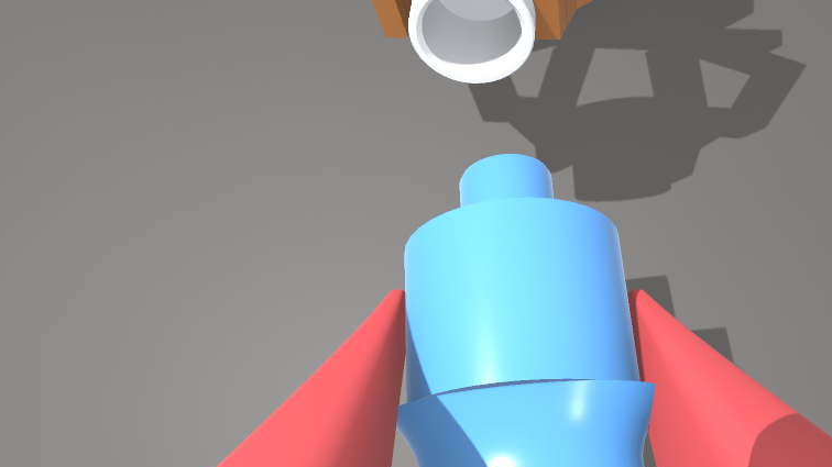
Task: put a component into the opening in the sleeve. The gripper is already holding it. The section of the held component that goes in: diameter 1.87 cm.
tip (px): (505, 179)
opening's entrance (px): (471, 36)
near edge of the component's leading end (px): (509, 153)
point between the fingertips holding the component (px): (516, 309)
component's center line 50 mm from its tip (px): (524, 426)
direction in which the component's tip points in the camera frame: [-0.06, -0.94, 0.33]
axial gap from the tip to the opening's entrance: 23.8 mm
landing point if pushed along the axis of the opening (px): (511, 90)

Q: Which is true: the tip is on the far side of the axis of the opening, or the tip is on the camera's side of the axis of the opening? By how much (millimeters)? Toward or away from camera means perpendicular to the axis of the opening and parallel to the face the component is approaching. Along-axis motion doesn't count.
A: far side, 13.2 mm

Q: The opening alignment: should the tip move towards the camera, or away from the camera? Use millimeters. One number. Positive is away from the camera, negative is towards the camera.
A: -13.2

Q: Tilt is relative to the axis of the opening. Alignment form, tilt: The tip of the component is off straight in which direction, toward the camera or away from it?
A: The tip is off straight by 4° toward the camera.

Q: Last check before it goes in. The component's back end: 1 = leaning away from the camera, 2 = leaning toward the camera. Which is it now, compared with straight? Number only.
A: 1

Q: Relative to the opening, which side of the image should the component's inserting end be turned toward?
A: Right
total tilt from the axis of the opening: 9 degrees
